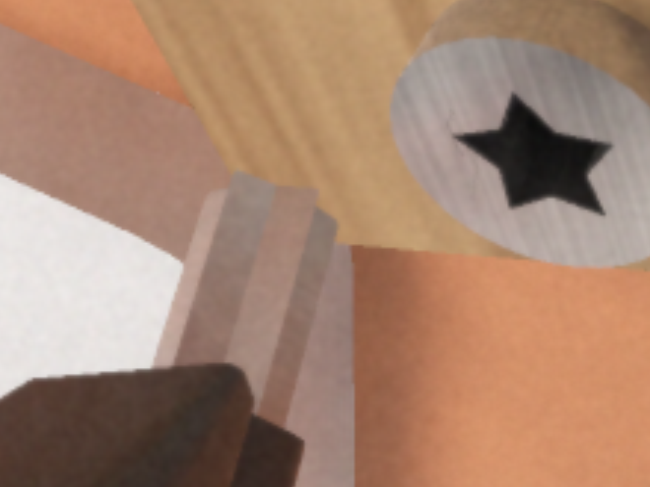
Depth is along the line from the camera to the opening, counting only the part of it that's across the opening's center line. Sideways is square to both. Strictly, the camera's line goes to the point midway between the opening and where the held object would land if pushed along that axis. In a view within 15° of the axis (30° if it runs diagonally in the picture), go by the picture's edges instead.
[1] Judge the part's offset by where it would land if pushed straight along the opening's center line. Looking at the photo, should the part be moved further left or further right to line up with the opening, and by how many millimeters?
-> Further right, 17 mm
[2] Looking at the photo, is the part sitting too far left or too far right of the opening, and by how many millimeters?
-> Too far left, 17 mm
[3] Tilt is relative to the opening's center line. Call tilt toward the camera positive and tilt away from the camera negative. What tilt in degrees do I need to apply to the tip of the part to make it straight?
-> -13°
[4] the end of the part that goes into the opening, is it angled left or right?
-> left
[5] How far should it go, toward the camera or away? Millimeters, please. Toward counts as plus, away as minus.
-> +12 mm
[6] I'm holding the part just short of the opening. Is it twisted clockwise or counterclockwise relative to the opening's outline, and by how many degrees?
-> Counterclockwise, 3 degrees.
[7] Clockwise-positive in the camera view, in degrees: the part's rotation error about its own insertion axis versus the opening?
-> -3°
